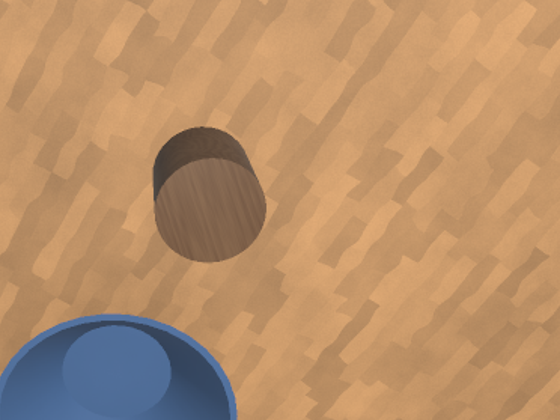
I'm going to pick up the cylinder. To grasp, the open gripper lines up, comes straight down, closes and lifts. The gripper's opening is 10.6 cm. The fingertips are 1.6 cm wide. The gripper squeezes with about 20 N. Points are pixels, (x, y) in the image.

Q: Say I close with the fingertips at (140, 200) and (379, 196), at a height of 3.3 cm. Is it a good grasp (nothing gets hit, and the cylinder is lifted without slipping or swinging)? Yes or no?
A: Yes
